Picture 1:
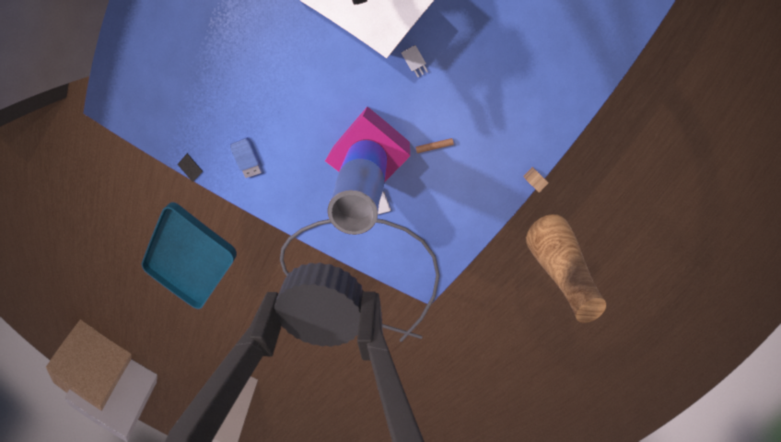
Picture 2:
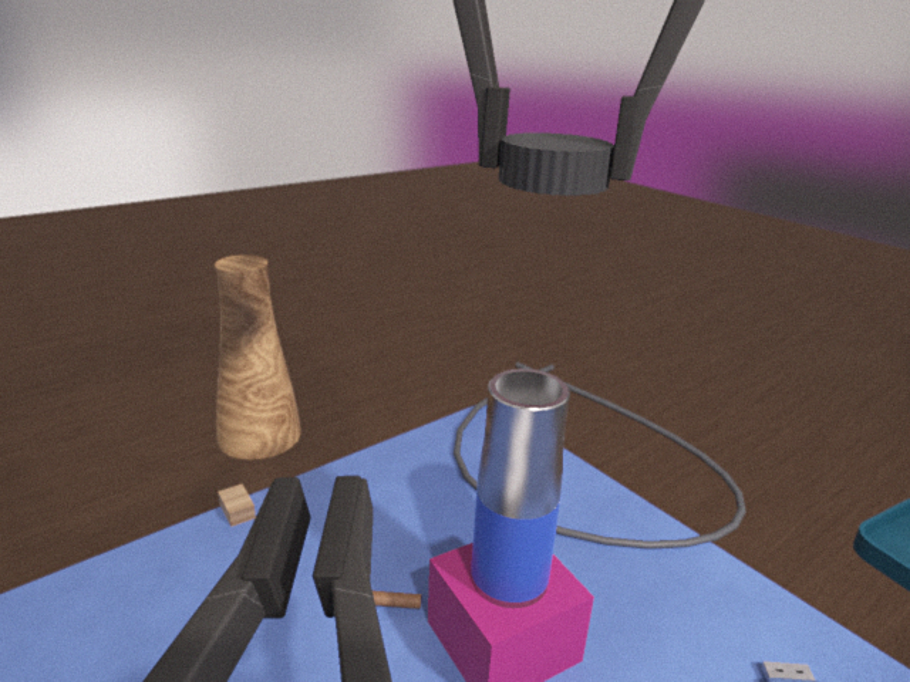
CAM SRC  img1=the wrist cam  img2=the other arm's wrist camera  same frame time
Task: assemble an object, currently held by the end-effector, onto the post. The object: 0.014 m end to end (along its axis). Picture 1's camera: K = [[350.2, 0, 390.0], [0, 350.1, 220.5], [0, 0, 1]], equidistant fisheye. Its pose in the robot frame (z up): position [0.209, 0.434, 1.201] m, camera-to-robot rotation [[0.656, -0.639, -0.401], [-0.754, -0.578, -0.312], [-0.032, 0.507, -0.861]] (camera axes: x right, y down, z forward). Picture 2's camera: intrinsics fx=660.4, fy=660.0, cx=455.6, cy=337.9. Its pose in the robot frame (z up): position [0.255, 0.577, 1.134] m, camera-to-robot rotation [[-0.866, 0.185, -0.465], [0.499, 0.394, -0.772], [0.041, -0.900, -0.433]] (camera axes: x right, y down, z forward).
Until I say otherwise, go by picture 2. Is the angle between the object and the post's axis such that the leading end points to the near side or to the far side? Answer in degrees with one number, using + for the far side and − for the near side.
0
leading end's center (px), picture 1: (323, 296)
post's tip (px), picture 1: (352, 213)
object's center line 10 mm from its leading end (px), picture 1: (319, 311)
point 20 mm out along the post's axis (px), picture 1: (348, 229)
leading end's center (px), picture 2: (553, 182)
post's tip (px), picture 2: (529, 387)
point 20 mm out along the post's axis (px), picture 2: (533, 345)
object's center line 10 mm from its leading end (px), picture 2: (556, 154)
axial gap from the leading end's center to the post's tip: 89.3 mm
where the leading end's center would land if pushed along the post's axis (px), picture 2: (531, 395)
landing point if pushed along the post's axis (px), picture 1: (348, 206)
